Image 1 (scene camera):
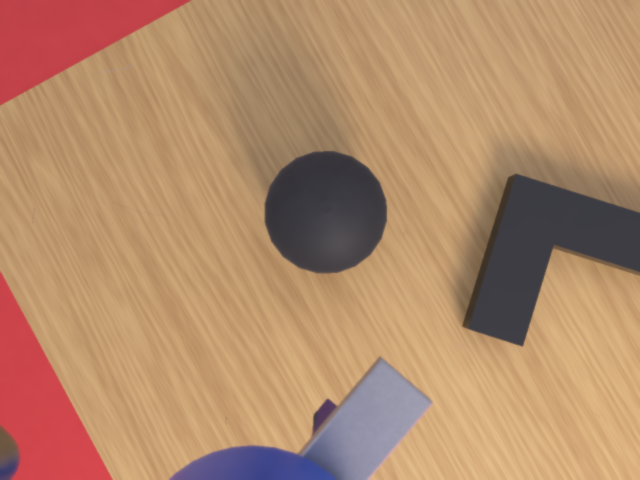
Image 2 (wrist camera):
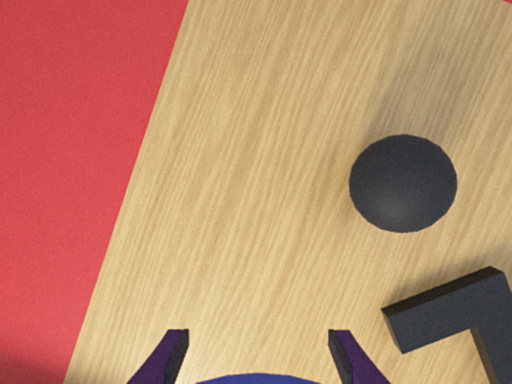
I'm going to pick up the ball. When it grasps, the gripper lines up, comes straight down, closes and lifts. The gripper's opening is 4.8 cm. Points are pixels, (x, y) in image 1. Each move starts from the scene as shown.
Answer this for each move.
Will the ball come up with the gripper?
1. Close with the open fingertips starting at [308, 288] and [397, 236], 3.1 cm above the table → No
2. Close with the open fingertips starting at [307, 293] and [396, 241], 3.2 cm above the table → No
